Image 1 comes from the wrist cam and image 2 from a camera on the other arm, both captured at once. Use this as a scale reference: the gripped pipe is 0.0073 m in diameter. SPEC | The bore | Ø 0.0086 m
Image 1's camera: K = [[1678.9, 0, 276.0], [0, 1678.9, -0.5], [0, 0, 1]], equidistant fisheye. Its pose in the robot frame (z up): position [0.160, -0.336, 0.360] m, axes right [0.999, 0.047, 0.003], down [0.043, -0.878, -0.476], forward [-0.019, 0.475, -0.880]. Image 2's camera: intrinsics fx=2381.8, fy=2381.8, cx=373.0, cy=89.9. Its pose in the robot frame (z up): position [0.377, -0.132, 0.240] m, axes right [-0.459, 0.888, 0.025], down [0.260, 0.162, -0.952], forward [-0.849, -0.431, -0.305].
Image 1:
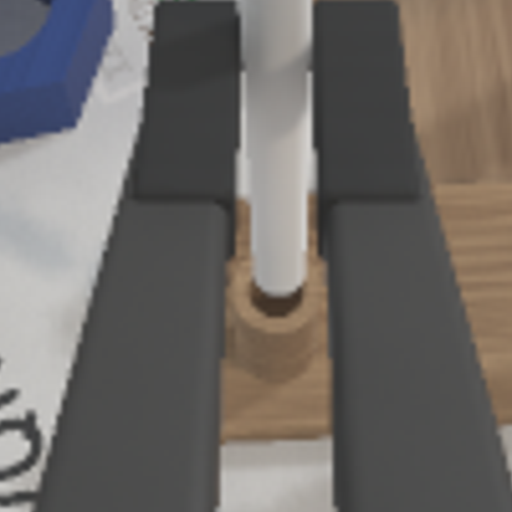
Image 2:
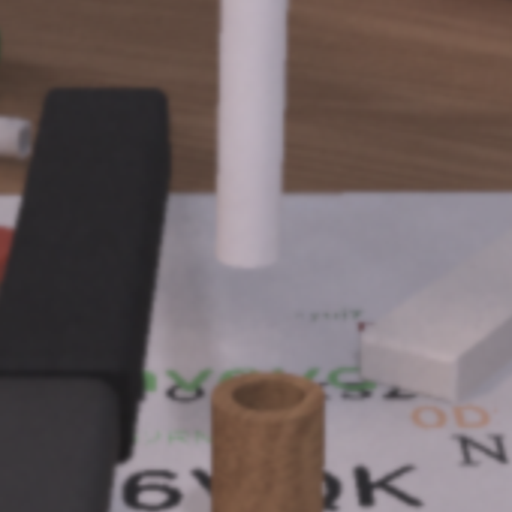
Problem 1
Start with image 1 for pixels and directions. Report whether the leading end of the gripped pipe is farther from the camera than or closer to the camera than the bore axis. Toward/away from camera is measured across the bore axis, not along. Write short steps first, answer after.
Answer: Image 1: tip at (279, 270), bore at (276, 290)
Image 2: tip at (247, 255), bore at (268, 395)
Let g be the gap along the axis, d the offset away from image 1's camera, and s the offset to the right in image 1
s ≈ 0.3 mm
In image 1 it looks 2.8 mm out along the axis: 0.32 g + 0.95 d = 2.8
In image 2 it looks 15.8 mm out along the axis: 0.91 g - 0.2 d - 0.38 s = 15.8
Solving: g = 16.9 mm, d = -2.7 mm
Answer: closer
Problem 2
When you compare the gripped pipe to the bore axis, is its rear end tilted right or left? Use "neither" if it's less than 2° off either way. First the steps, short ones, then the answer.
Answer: Tip at (279, 270)
50 mm back along its center line: (277, 119)
If it were straight, that would be at (281, 124)
The difference has a component of 4.1 px left
At about 8.91 px/mm, that's 4.1 / 8.91 = 0.5 mm
Its rear end leans asin(0.5 / 50) = 1° that way, so its tip points right
Answer: neither
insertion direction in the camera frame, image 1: [0.00, 0.48, 0.88]
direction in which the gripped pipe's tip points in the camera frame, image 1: [0.01, 0.49, 0.87]
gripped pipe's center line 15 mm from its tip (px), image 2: (250, 131)
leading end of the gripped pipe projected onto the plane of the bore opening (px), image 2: (246, 391)
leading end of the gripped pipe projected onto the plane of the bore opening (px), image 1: (278, 308)
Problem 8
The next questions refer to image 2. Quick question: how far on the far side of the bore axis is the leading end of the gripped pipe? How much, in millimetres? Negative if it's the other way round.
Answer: +1.0
